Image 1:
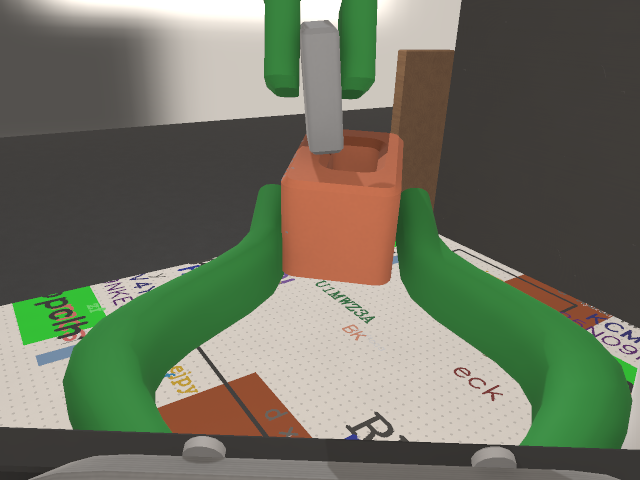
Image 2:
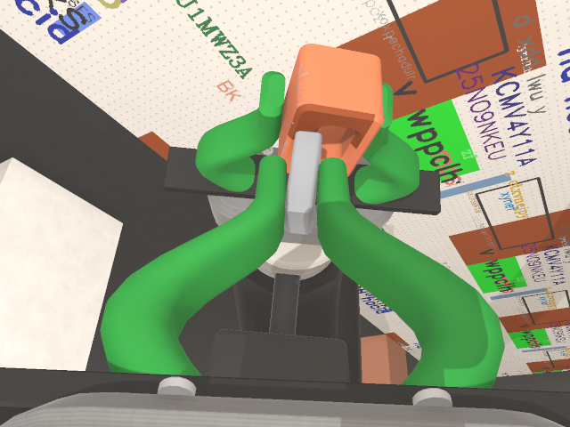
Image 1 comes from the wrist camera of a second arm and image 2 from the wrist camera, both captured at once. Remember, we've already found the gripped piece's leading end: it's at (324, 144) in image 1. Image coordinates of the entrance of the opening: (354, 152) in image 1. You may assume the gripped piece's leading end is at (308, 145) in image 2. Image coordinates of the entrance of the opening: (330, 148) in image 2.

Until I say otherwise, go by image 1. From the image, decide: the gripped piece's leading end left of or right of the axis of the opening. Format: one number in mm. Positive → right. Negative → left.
-6.6
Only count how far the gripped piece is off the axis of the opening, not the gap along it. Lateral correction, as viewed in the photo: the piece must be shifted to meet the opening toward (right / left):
Right
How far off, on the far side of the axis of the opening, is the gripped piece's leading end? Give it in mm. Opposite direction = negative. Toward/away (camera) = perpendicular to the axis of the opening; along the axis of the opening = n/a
1.9
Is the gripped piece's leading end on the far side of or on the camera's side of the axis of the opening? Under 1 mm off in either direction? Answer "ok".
Far side
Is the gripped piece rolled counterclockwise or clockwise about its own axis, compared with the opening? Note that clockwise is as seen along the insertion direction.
Counterclockwise
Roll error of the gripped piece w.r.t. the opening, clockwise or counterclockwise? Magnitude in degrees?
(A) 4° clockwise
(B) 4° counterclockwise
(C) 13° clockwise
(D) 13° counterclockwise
D
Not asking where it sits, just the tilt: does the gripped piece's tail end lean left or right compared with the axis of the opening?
Left
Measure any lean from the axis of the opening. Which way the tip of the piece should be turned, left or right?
It should be turned to the left.
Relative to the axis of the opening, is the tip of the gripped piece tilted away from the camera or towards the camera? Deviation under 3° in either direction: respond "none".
none
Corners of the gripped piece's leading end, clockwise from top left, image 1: (310, 137), (333, 135), (339, 152), (314, 154)
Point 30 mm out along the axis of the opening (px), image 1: (364, 3)
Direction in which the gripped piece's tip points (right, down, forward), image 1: [0.06, 0.88, 0.48]
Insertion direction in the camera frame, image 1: [-0.03, 0.86, 0.51]
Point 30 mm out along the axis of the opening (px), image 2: (330, 245)
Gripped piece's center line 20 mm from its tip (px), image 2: (300, 206)
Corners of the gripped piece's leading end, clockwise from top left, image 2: (299, 130), (318, 132), (317, 158), (299, 156)
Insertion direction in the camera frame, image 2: [0.05, -0.90, 0.43]
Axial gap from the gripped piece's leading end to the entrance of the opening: 0.8 mm
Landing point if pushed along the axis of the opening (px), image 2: (308, 142)
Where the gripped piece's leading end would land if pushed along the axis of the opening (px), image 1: (324, 148)
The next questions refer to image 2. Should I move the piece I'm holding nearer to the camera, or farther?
I should move it farther.
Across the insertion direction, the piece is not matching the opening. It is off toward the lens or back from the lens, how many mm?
Toward the lens, 2.8 mm.
